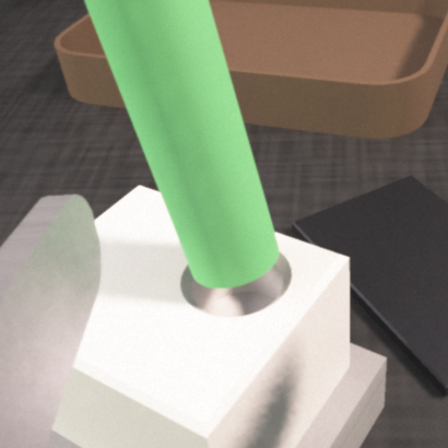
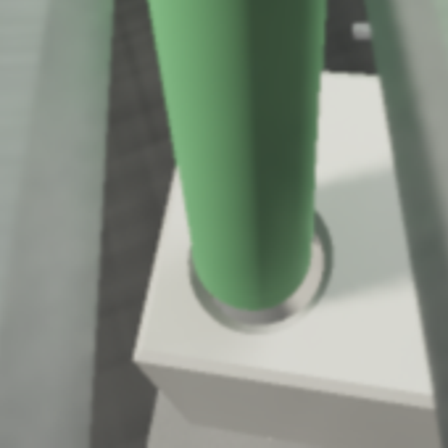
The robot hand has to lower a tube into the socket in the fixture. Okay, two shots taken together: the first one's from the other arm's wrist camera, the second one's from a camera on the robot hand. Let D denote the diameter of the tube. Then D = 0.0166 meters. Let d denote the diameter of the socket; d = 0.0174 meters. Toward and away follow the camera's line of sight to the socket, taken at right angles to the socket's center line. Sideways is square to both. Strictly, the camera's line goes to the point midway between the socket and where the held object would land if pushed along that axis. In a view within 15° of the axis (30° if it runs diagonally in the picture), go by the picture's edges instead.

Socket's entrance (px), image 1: (236, 276)
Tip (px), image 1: (235, 259)
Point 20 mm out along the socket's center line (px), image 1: (221, 189)
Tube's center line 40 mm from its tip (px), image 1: (163, 45)
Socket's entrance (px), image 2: (259, 257)
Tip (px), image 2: (252, 248)
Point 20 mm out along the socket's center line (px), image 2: (229, 200)
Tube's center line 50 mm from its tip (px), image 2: (242, 85)
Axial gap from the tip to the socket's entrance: 4.2 mm
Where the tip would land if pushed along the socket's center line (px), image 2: (258, 259)
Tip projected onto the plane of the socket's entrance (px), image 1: (238, 276)
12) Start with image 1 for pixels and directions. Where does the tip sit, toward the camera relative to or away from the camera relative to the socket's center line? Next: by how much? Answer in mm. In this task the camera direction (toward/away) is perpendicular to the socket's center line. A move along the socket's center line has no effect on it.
Away, 0.1 mm
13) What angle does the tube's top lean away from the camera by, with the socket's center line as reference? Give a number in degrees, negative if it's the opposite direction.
+7
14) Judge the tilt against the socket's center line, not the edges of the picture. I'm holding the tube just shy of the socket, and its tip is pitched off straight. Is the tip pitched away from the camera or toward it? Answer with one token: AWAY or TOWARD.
TOWARD
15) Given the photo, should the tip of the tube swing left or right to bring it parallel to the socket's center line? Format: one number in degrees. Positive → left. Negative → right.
+8
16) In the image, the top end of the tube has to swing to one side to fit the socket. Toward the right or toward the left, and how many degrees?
Toward the right, 8°
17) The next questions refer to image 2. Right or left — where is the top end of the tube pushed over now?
It is pushed over to the right.
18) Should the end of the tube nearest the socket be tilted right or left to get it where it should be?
right
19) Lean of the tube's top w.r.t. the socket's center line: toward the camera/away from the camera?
Toward
